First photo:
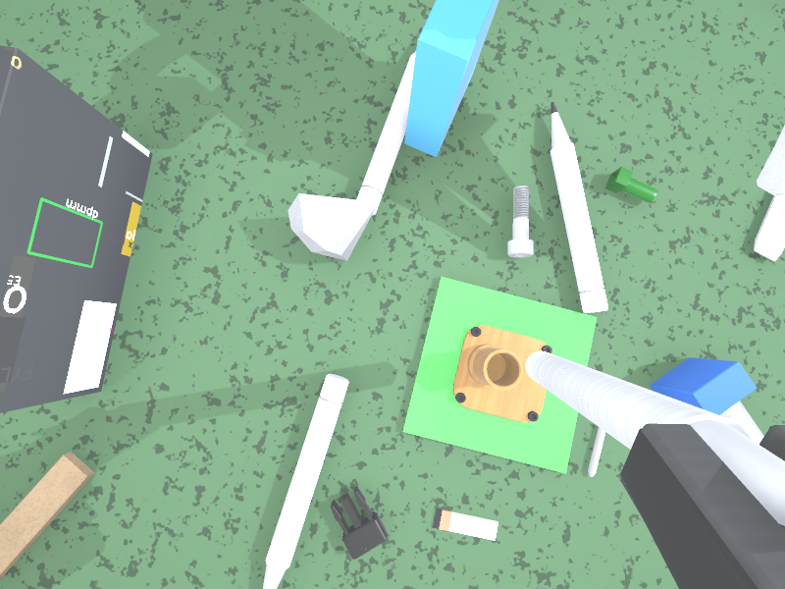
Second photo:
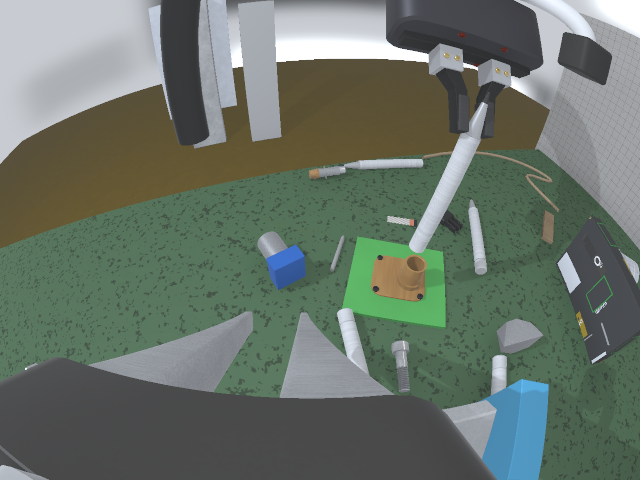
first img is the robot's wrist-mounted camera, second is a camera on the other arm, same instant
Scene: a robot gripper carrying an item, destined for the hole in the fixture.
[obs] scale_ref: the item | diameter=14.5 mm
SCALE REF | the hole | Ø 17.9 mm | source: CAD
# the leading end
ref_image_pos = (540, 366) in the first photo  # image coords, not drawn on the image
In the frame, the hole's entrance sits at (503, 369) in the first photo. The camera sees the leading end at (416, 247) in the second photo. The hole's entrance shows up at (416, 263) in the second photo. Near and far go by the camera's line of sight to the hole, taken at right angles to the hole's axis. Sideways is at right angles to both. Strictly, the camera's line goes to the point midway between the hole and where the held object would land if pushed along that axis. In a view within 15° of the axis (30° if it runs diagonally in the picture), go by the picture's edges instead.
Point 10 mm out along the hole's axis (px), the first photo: (509, 371)
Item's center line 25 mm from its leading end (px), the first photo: (557, 375)
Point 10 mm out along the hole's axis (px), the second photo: (418, 256)
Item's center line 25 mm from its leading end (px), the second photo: (427, 226)
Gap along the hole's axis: 28 mm
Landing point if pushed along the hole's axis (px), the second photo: (408, 267)
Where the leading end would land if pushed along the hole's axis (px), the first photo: (518, 361)
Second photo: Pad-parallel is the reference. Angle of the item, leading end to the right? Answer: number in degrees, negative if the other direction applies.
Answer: -6.4
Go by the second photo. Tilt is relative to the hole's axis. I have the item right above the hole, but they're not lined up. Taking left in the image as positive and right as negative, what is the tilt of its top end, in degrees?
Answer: -6.7°
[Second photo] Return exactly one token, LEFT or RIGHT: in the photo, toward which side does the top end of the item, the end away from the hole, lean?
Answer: RIGHT
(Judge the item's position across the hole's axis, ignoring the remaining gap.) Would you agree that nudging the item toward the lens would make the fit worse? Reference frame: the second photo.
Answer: Yes
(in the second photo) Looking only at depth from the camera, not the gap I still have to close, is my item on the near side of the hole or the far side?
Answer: It's on the near side.
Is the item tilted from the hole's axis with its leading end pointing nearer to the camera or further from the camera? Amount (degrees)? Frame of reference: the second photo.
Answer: 7.1 degrees nearer
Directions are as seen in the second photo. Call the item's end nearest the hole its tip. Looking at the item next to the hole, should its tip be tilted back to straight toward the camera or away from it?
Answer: Its tip should be tilted back away from the camera.
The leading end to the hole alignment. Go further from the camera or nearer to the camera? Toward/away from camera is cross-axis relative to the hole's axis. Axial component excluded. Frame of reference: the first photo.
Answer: Nearer
